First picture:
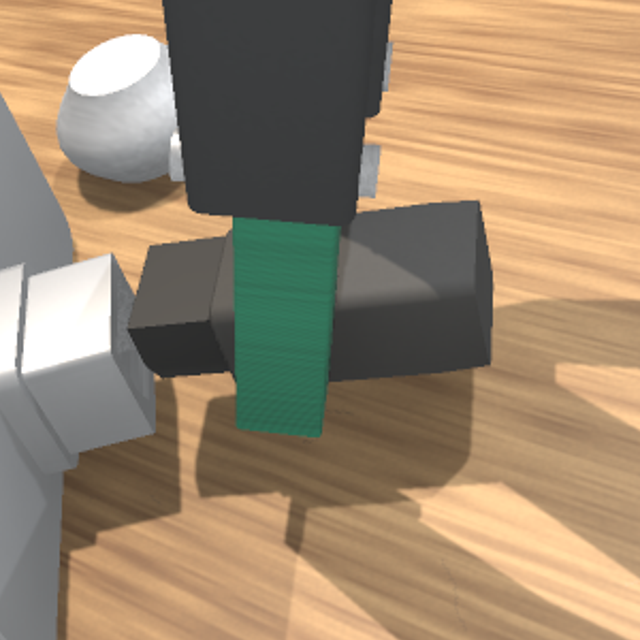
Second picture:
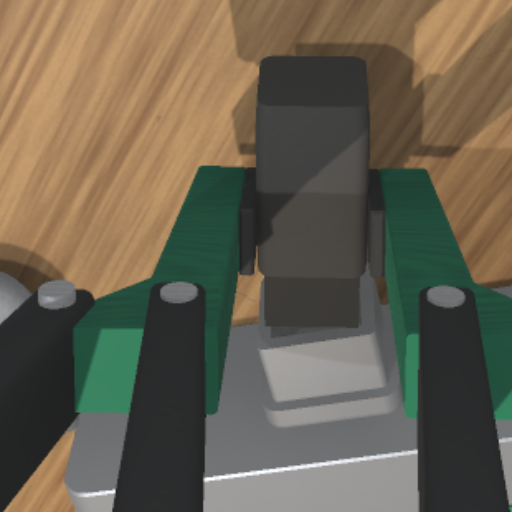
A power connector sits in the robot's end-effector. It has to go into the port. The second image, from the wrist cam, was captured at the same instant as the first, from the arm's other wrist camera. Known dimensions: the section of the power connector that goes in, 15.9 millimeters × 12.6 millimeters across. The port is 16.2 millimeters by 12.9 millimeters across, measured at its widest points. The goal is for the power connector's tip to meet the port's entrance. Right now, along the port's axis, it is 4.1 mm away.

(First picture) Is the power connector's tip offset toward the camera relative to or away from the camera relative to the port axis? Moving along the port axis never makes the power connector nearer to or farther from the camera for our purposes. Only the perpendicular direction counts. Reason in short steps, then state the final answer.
The first picture: tip at [152, 318], port at [133, 342]
The second picture: tip at [311, 301], port at [315, 304]
Let g be the gap along the axis, d the offset away from the first picture's camera, and s the offset downward in the first picture
s ≈ -2.5 mm
In the first picture it looks 3.4 mm out along the axis: 0.97 g + 0.24 d = 3.4
In the second picture it looks -0.6 mm across the axis (right is positive): -0.61 d + 0.79 s = -0.6
Solving: g = 4.1 mm, d = -2.3 mm
Final answer: Toward
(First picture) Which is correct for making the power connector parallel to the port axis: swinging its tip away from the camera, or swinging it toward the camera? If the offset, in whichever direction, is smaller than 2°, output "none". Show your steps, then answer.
If it were straight, the power connector would be seen about 77° from end-on
It's seen about 69° from end-on
Its rear end leans 77 - 69 = 8° toward the camera, so its tip points away from the camera
Final answer: Toward
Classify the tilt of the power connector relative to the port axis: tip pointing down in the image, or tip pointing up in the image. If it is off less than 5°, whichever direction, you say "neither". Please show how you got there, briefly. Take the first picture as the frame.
Tip at [152, 318]
30 mm back along its center line: [366, 295]
If it were straight, that would be at [364, 260]
The difference has a component of 34.5 px down in the image
At about 7.63 px/mm, that's 34.5 / 7.63 = 4.5 mm
Its rear end leans asin(4.5 / 30) = 9° that way, so its tip points up in the image
Final answer: Up
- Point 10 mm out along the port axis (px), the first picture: [200, 324]
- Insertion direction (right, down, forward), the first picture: [-0.95, 0.24, 0.22]
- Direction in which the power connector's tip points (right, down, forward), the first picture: [-0.94, 0.06, 0.34]
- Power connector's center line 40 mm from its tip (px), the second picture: [312, 107]
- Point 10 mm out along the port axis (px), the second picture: [304, 261]
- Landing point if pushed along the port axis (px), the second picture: [316, 319]
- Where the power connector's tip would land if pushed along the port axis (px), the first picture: [124, 326]
